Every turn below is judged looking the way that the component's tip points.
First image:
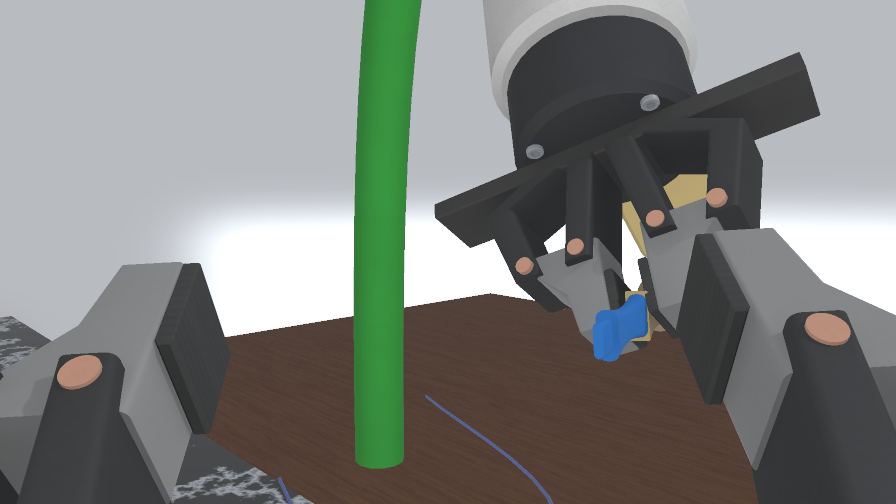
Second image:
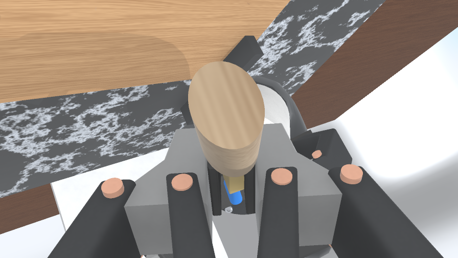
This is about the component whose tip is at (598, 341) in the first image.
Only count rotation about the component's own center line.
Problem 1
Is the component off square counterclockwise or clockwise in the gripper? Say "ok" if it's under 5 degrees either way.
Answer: Counterclockwise
